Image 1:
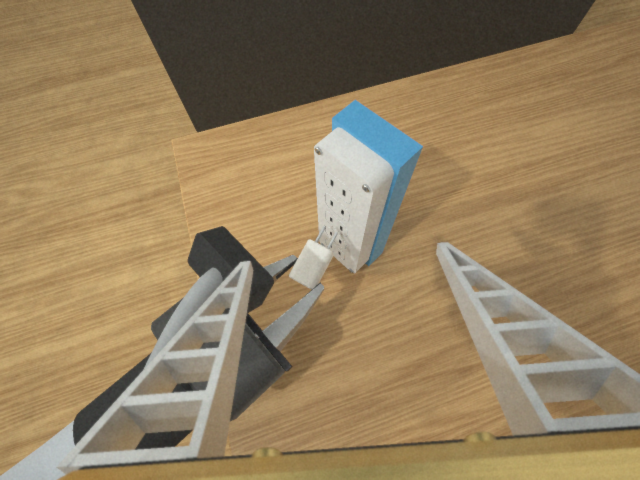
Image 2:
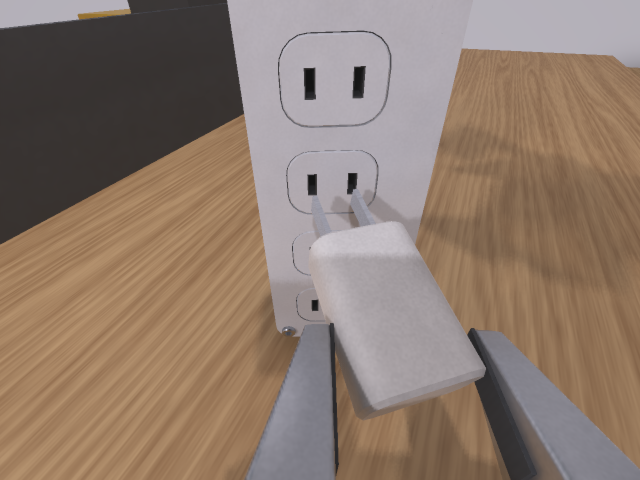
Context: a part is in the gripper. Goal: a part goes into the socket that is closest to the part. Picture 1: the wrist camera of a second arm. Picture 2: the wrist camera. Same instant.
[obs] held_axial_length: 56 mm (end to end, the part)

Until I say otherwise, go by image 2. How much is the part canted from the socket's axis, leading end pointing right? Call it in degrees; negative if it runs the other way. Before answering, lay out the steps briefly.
Leading end at [333, 199]
50 mm back along its center line: [407, 367]
If it were straight, that would be at [354, 350]
The difference has a component of 54.7 px right
At about 5.18 px/mm, that's 54.7 / 5.18 = 10.6 mm
Its back end leans asin(10.6 / 50) = 12° that way, so its leading end points left
=> -12
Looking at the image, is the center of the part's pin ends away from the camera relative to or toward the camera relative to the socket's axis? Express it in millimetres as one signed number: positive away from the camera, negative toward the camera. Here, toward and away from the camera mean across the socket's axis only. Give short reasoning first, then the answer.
Image 2: leading end at [333, 199], socket at [332, 184]
Image 1: leading end at [331, 229], socket at [336, 224]
Let g be the gap along the axis, d the offset away from image 2's camera, and s the offset to the right in image 2
s ≈ -0.1 mm
In image 2 it looks 4.3 mm out along the axis: 0.51 g + 0.86 d = 4.3
In image 1 it looks 6.8 mm out along the axis: 0.94 g + 0.31 d - 0.15 s = 6.8
Solving: g = 6.9 mm, d = 0.9 mm
=> +0.9
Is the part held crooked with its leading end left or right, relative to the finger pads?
left
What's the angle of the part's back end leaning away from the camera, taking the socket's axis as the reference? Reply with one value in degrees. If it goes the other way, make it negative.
+17
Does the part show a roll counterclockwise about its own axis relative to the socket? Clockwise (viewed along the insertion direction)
no
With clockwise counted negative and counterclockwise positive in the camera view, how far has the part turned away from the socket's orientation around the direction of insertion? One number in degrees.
-2°
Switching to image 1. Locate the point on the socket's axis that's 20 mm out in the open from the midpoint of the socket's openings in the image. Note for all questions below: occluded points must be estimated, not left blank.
[320, 238]
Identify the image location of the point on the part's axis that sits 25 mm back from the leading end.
[317, 253]
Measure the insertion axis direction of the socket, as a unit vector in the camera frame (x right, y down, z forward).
[0.70, -0.65, 0.28]
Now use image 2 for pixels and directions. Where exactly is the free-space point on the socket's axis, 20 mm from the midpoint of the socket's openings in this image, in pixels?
[337, 222]
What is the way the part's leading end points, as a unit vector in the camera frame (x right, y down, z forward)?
[-0.27, -0.77, 0.58]
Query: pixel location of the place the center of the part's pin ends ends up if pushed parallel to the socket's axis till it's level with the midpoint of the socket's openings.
[332, 187]
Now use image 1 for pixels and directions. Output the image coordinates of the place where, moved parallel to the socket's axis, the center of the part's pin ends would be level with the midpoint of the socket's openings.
[336, 224]
